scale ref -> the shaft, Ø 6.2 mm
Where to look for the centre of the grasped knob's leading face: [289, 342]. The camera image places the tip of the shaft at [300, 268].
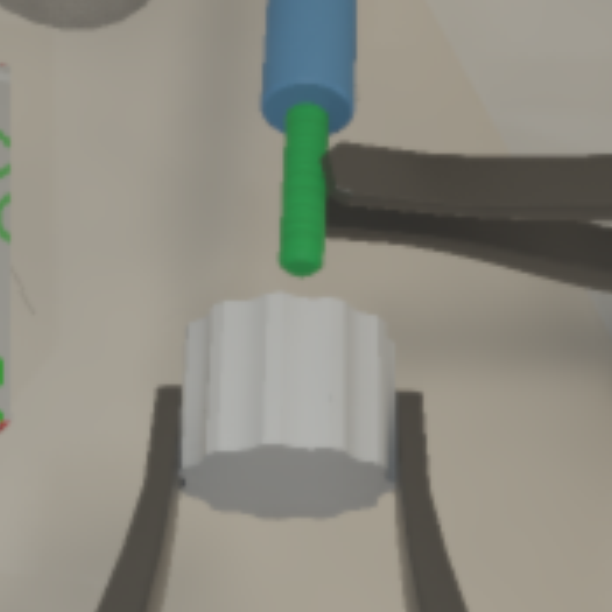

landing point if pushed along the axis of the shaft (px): [295, 205]
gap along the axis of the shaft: 19.9 mm
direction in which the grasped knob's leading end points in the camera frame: [0.01, -0.93, 0.38]

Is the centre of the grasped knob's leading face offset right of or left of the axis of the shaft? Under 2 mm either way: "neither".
neither

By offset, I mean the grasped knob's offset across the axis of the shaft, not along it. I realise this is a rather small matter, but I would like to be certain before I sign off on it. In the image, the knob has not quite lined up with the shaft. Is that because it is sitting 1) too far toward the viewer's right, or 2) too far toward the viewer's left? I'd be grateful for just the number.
2
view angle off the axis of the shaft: 57°

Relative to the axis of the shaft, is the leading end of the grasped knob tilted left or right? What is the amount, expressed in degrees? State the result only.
left, 1°

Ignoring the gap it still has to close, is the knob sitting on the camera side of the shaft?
Yes

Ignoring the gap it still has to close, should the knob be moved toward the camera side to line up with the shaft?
No
